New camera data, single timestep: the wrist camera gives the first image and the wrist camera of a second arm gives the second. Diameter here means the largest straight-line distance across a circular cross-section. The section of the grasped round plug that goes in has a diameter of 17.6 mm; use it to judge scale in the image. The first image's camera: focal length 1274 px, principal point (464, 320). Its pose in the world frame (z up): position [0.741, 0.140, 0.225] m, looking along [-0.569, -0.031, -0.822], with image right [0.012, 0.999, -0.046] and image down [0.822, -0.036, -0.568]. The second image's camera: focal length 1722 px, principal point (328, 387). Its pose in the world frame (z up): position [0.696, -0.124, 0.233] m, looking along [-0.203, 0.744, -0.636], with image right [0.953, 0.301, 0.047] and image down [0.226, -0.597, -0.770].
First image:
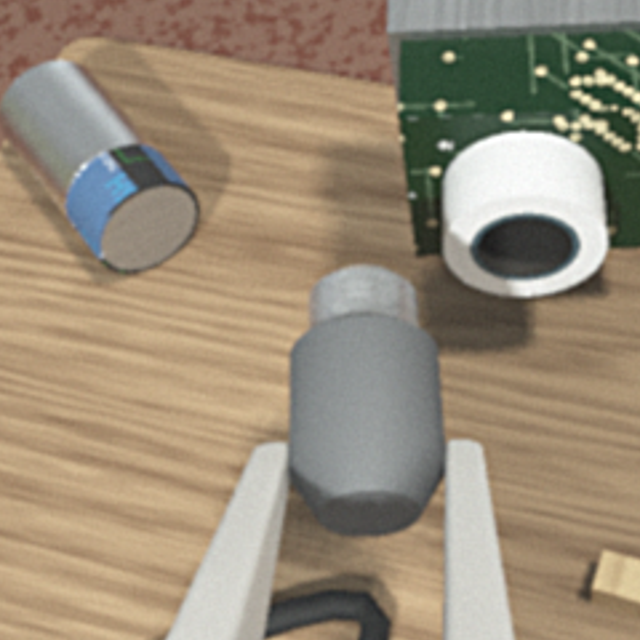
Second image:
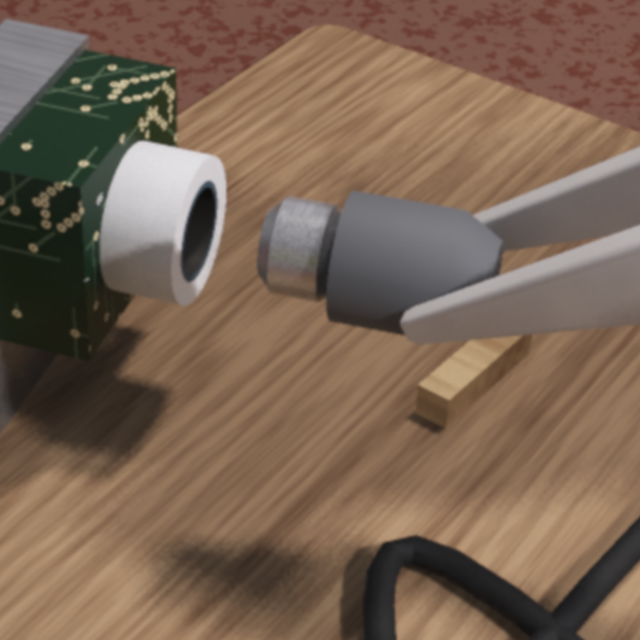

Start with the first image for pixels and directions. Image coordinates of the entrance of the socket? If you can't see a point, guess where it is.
(525, 247)
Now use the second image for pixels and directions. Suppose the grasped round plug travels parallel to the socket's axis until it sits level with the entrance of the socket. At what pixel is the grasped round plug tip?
(145, 215)
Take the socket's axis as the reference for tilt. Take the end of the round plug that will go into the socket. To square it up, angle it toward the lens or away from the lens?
Away from the lens
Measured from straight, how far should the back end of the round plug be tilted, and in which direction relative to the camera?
3°, toward the camera
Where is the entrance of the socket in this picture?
(199, 231)
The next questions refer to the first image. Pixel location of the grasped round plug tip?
(362, 287)
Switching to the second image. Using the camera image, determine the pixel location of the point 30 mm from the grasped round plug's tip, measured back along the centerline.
(431, 272)
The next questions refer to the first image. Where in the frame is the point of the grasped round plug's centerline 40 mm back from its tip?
(369, 506)
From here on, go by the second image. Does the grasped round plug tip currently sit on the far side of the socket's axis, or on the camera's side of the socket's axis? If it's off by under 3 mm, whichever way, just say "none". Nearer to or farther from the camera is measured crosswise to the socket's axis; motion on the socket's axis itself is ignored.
camera's side
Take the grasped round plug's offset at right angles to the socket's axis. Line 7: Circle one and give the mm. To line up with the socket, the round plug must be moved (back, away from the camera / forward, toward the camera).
Back, away from the camera, 34.7 mm
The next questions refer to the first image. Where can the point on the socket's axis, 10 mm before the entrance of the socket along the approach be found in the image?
(527, 291)
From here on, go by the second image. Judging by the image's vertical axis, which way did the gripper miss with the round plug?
Up
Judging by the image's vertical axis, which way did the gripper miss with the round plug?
Up
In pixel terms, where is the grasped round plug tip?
(266, 242)
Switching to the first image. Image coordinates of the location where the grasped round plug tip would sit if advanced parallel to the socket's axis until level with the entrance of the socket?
(366, 179)
